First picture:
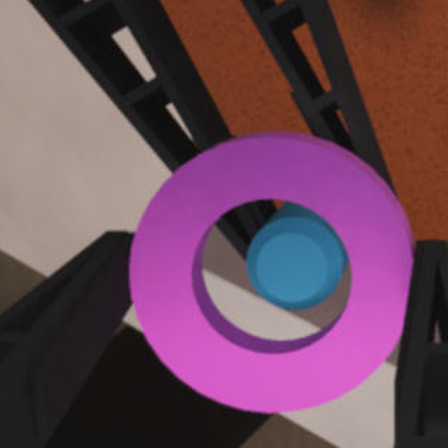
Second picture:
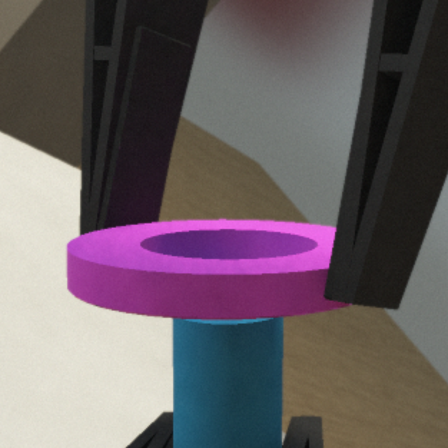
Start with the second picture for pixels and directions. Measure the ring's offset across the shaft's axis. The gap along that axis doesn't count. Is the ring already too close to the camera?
Yes

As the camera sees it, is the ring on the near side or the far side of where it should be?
the near side
